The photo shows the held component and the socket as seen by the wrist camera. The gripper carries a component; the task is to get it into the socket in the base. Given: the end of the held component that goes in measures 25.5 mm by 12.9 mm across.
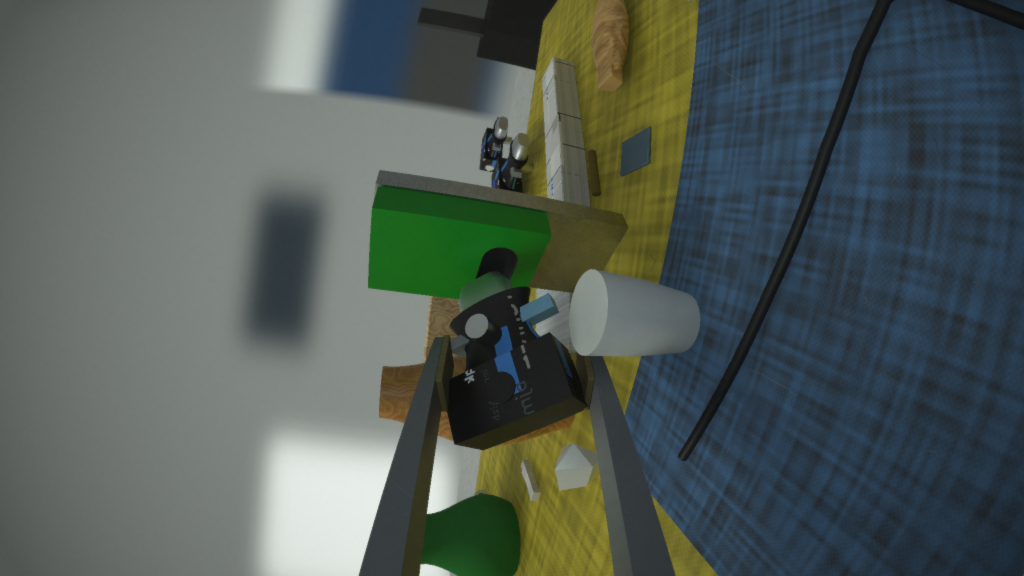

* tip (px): (482, 283)
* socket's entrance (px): (496, 270)
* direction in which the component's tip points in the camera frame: [-0.26, -0.79, 0.56]
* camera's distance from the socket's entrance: 18.7 cm
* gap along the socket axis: 5.8 mm
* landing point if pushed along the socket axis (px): (481, 274)
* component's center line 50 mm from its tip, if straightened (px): (487, 383)
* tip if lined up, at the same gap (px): (497, 279)
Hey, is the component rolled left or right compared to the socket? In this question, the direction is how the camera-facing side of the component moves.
right
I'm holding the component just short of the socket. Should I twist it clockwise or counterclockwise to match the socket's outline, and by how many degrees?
Counterclockwise, 46.3 degrees.
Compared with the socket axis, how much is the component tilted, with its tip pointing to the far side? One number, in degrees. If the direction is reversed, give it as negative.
-5.9
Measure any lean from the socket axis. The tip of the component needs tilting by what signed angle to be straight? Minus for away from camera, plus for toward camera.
-5.9°
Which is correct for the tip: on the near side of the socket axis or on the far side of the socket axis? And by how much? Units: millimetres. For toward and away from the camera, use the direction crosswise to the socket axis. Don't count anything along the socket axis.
far side, 2.1 mm
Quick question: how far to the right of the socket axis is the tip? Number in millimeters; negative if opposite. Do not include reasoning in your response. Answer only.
-6.8
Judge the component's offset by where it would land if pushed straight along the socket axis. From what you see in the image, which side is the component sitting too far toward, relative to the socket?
The left
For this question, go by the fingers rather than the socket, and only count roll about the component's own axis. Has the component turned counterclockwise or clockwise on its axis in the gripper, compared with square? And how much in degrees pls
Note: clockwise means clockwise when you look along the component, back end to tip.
counterclockwise, 26.1°
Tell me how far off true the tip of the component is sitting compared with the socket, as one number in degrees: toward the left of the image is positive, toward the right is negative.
10.3°
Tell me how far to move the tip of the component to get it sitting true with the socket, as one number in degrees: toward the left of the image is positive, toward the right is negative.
-10.3°
